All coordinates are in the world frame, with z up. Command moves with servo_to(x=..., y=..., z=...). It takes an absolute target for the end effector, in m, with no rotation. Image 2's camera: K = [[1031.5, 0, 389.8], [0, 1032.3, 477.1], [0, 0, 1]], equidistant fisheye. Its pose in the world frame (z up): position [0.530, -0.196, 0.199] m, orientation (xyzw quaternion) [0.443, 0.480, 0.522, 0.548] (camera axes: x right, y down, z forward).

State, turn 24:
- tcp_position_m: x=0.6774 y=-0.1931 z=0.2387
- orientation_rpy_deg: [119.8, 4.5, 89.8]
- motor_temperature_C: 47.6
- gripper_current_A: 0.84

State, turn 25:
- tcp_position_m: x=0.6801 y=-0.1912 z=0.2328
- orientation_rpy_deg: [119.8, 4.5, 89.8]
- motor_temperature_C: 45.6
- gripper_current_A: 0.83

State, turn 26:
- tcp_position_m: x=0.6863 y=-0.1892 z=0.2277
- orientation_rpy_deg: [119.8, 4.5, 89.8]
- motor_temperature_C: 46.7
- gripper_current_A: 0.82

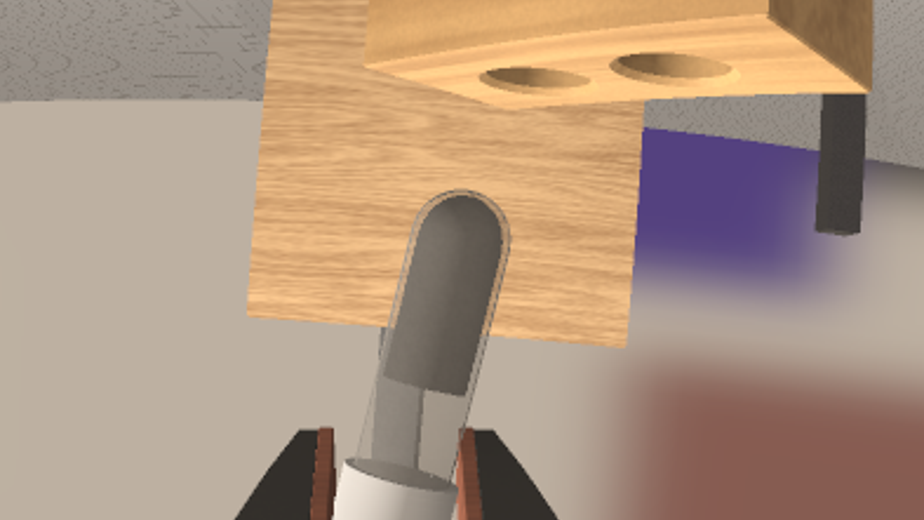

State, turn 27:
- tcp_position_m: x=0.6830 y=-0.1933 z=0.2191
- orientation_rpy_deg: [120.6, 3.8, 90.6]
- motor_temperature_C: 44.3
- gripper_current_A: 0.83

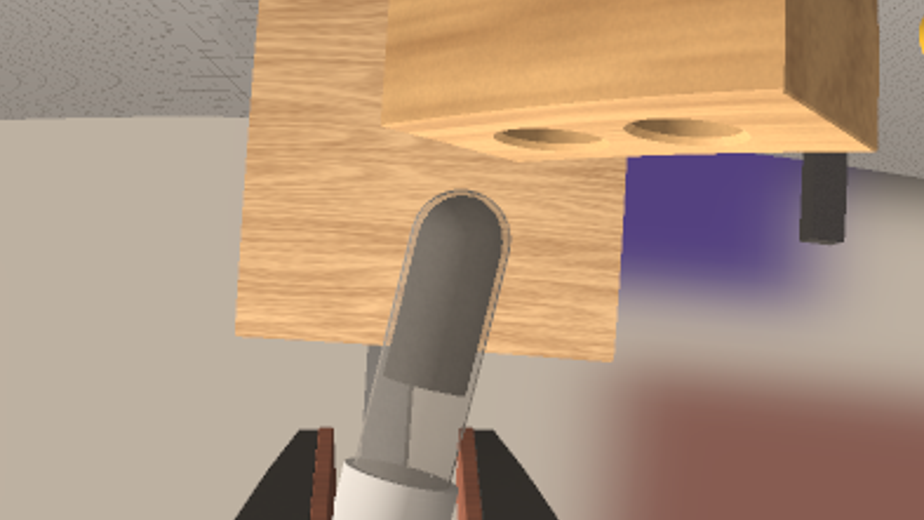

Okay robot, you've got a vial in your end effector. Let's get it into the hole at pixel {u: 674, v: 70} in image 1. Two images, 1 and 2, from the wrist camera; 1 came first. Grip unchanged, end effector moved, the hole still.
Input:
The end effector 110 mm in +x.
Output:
servo_to(x=0.7930, y=-0.1933, z=0.2191)
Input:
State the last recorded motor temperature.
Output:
44.3 C
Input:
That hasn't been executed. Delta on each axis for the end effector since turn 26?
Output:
x=-0.0033 y=-0.0041 z=-0.0086
